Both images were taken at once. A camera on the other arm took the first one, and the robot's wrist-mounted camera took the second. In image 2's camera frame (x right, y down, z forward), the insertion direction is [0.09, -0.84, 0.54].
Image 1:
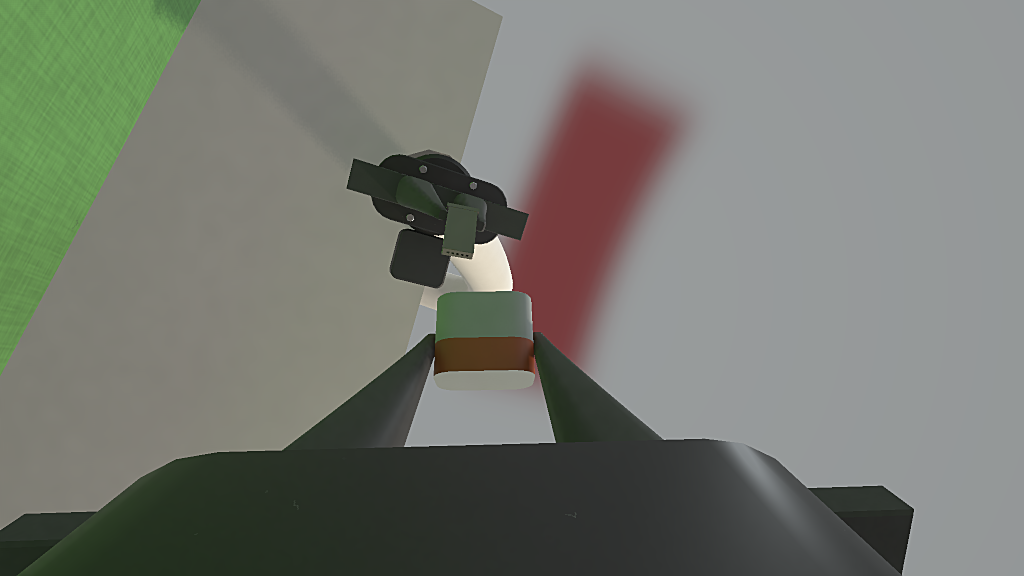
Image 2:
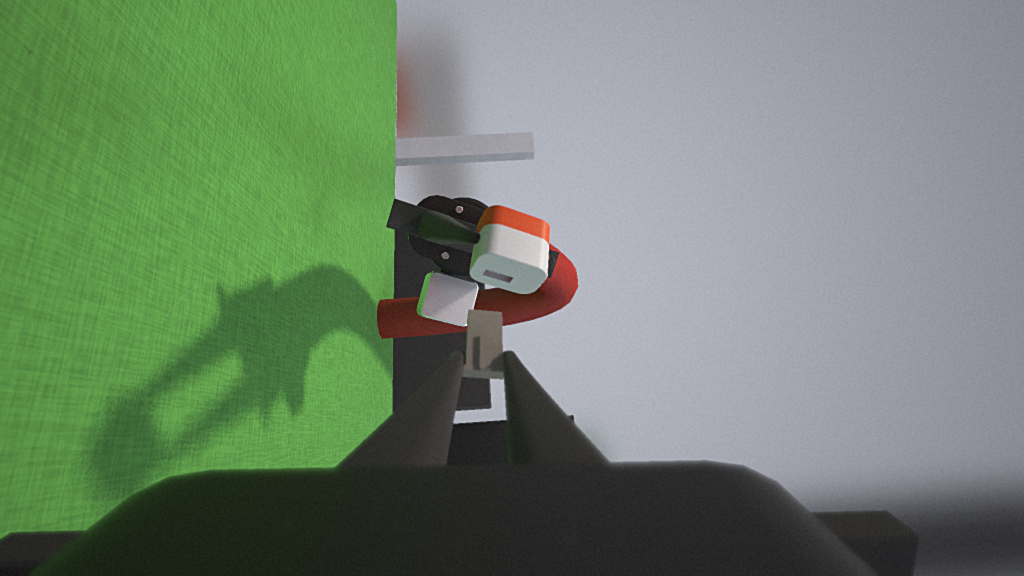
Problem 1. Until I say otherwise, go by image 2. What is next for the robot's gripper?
Swing the held piece's back end 5.7° to the left and 9.9° away from the viewer, pivoting on its tip. Twist it 12.5° clockwise, as seen from its back end. Move the held piece 3.4 mm to the right and 16.9 mm away from the viewer. Then push it straight in.

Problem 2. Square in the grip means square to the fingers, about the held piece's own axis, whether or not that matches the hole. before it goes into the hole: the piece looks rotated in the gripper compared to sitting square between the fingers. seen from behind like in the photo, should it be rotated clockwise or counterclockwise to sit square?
counterclockwise

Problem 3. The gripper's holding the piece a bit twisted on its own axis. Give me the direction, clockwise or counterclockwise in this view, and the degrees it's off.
Clockwise, 8.1°

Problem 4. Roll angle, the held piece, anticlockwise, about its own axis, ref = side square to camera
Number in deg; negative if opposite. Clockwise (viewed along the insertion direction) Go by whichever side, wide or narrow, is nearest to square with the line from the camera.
-6.8
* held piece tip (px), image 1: (457, 254)
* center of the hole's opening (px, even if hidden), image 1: (474, 302)
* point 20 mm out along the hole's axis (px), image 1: (474, 254)
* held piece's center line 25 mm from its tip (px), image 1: (462, 212)
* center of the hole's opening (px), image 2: (497, 276)
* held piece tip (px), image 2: (484, 313)
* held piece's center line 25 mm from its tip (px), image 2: (483, 369)
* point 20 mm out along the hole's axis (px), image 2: (493, 314)
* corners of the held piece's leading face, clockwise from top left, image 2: (468, 308), (502, 311), (500, 318), (467, 315)
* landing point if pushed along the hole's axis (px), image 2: (493, 253)
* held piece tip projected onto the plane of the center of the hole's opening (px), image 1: (455, 319)
